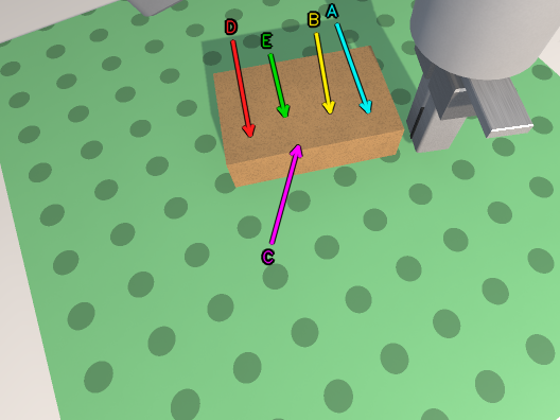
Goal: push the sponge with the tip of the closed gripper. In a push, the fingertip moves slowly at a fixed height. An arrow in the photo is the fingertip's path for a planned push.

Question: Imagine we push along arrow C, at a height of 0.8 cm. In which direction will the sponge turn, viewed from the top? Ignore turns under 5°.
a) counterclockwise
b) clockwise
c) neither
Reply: c
